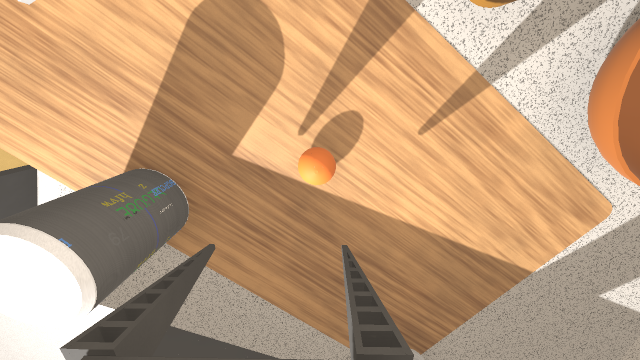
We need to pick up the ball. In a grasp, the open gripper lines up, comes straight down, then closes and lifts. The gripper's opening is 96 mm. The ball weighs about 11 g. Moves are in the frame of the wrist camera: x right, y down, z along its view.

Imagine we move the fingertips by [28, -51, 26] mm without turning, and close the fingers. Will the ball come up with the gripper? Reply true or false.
false

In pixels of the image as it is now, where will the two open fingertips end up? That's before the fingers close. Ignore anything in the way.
[260, 179] and [371, 179]

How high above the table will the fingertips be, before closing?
21 mm

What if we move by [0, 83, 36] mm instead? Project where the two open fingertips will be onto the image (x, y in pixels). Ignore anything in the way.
[232, 325] and [337, 327]

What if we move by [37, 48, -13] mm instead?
[259, 320] and [396, 322]

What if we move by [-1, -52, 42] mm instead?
[234, 178] and [336, 178]

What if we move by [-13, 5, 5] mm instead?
[201, 251] and [324, 252]

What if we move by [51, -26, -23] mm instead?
[276, 217] and [423, 218]

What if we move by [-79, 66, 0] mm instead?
[111, 333] and [236, 335]

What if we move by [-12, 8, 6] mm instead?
[203, 254] and [325, 255]
